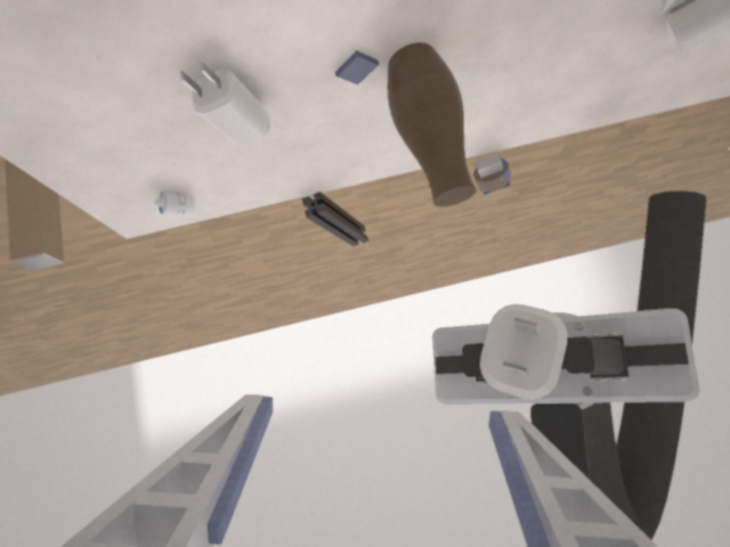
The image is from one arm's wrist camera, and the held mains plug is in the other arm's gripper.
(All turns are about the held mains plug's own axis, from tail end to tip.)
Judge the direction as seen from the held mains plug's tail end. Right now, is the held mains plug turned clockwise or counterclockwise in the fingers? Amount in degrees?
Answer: 19° counterclockwise

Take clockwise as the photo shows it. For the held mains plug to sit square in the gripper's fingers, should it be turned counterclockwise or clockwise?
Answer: counterclockwise

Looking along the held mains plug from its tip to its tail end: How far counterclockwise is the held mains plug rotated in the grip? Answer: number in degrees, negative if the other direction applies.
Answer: -19

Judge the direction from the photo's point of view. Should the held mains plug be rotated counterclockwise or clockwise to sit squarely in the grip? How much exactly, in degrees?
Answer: 19° counterclockwise
